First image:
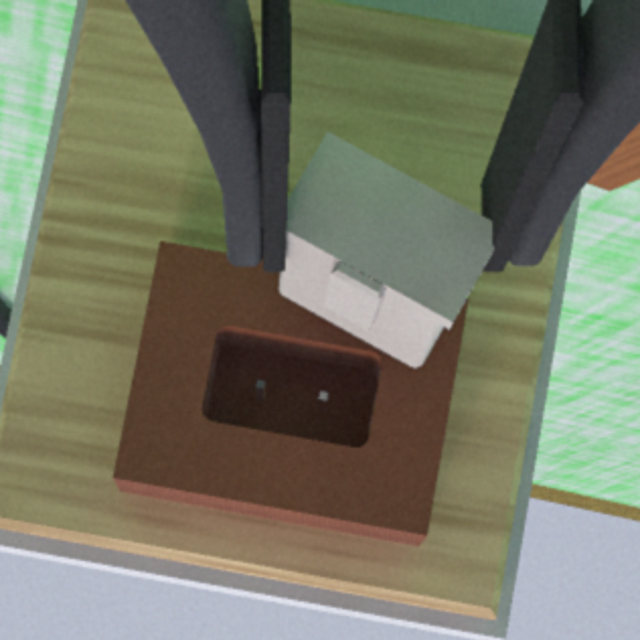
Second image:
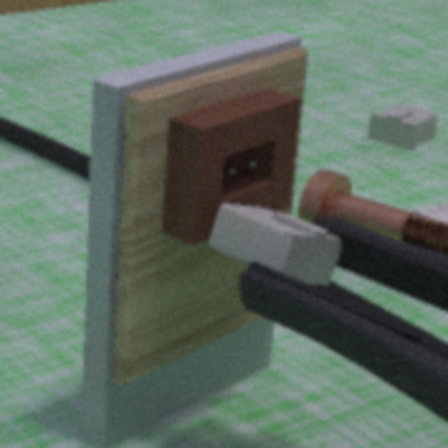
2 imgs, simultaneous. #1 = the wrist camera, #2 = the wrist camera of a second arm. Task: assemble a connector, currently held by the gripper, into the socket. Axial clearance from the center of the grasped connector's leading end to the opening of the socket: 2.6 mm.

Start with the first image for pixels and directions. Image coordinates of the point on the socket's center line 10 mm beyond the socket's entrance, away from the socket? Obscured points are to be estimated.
(293, 361)
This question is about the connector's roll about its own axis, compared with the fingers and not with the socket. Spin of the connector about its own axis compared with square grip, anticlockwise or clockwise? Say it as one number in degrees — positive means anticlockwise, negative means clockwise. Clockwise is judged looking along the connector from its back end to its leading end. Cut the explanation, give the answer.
-29
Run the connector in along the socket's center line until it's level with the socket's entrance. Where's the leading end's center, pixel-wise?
(367, 300)
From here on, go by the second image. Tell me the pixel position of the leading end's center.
(237, 226)
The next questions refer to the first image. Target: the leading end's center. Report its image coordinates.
(369, 292)
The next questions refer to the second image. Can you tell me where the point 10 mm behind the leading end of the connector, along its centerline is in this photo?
(277, 244)
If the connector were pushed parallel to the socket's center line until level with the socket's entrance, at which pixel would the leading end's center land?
(227, 222)
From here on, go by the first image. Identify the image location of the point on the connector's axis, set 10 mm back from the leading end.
(379, 258)
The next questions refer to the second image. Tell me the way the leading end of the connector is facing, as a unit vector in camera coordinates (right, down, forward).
[-0.69, -0.33, 0.65]
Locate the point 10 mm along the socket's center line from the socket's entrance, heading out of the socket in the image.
(290, 185)
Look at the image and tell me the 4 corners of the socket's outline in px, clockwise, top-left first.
(224, 156), (276, 138), (272, 183), (220, 202)
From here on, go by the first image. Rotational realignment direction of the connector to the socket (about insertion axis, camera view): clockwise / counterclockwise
counterclockwise
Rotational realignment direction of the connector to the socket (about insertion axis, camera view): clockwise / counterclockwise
counterclockwise
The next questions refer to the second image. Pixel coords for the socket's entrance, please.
(248, 170)
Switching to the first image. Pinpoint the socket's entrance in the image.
(292, 386)
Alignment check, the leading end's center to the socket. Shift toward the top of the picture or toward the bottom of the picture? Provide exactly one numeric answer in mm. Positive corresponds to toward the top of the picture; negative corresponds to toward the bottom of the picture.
-8.2
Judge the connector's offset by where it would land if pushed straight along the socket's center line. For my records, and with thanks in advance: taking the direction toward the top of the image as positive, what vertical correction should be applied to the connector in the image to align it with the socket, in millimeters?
-8.2 mm
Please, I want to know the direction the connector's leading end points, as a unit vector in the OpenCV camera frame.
[-0.03, 0.15, 0.99]
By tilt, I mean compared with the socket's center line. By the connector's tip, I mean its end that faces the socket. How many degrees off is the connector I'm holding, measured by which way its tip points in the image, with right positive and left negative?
-2°
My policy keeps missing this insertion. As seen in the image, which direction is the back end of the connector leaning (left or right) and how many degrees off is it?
Right, 2 degrees
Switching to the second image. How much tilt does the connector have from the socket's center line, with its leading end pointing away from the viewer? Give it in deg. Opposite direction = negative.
1
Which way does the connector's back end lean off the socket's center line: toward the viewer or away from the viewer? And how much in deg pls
Toward, 1°
